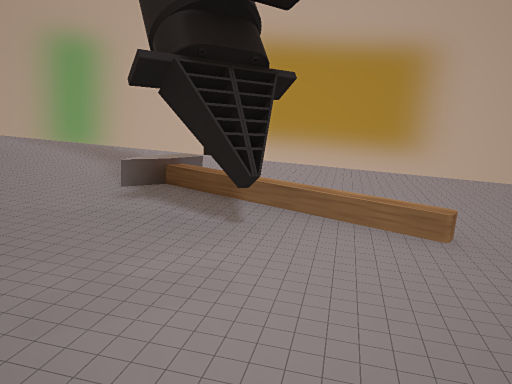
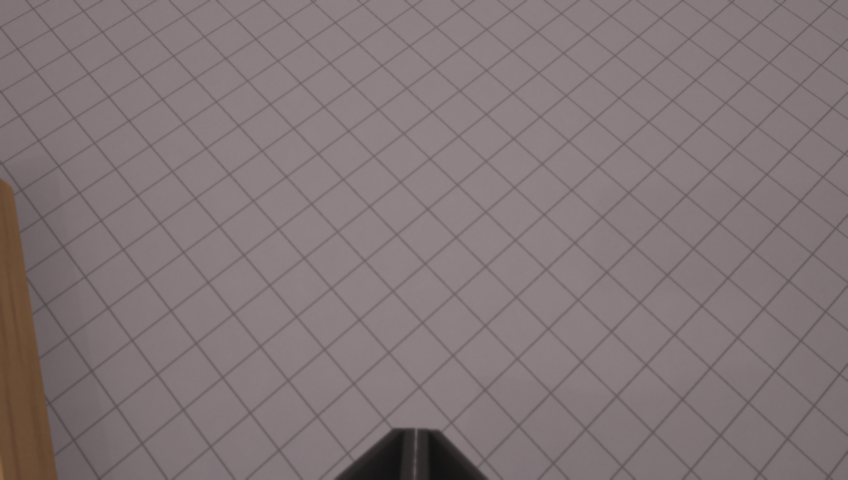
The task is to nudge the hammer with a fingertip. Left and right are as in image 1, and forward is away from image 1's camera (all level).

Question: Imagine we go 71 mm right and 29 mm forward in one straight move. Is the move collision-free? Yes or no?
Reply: Yes
